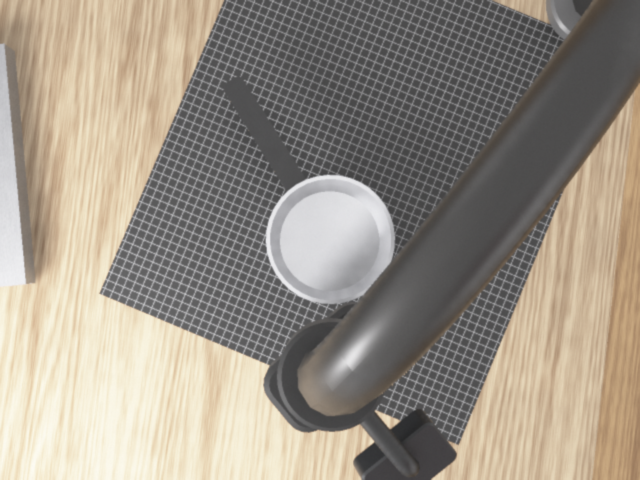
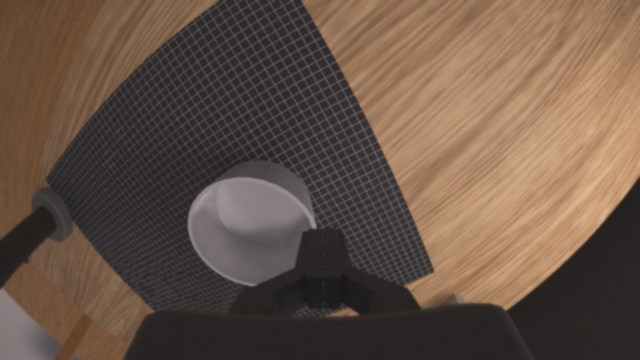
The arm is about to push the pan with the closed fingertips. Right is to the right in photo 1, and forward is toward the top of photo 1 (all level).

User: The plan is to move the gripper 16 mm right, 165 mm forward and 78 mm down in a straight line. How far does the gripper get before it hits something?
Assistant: All the way
